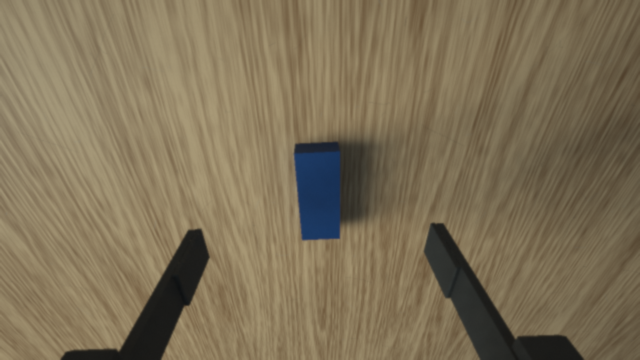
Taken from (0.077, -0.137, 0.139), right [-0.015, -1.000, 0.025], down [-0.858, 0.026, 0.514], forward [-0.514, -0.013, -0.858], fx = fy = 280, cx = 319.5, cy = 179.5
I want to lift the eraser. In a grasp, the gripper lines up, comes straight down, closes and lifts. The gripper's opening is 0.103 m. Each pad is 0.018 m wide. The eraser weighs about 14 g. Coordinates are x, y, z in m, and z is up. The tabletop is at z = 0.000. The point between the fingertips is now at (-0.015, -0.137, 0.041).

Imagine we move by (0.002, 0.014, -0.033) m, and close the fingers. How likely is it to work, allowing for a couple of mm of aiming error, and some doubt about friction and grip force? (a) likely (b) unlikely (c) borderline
a
